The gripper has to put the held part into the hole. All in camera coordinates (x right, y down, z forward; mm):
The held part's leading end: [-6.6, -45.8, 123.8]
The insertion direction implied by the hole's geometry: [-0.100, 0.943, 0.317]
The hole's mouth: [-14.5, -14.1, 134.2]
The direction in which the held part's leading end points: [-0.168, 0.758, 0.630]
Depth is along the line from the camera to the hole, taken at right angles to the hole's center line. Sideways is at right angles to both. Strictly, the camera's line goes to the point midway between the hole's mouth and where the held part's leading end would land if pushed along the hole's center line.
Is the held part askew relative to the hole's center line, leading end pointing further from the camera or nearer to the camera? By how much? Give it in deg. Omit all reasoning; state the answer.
further, 21°
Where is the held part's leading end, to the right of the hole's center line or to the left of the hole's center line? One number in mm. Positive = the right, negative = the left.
4.5
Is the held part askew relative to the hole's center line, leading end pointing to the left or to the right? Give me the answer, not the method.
left
